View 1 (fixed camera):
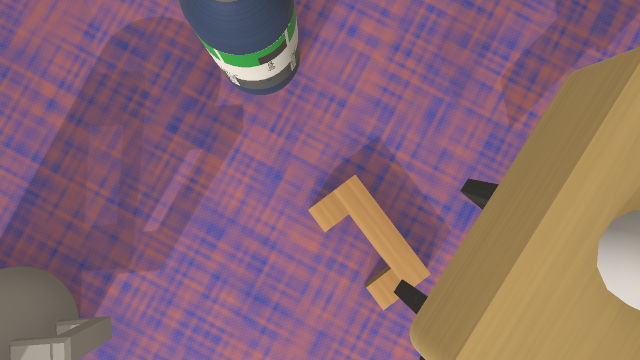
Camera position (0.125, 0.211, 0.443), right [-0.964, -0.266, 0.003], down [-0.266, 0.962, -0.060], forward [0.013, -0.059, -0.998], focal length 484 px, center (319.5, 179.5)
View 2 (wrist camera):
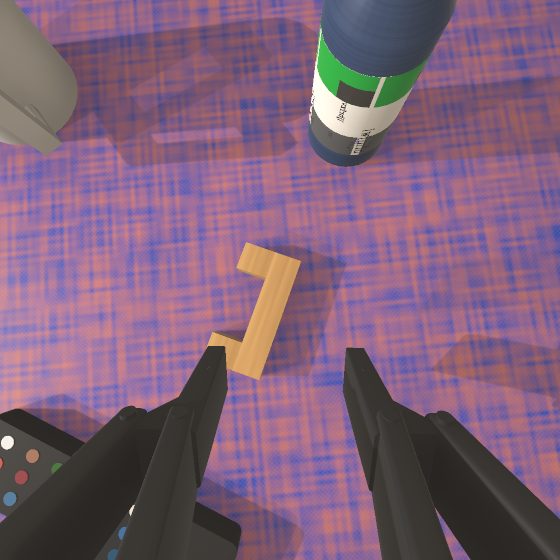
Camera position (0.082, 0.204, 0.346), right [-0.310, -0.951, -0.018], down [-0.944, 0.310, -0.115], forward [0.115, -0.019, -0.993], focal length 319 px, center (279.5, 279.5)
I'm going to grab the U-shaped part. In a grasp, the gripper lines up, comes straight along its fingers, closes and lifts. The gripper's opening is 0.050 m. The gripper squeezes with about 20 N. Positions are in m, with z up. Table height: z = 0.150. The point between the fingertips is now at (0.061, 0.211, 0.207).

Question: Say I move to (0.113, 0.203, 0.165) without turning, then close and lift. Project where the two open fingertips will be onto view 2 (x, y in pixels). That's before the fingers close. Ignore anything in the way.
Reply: (227, 264) and (314, 264)

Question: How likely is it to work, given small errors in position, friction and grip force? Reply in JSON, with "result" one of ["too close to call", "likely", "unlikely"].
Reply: {"result": "too close to call"}
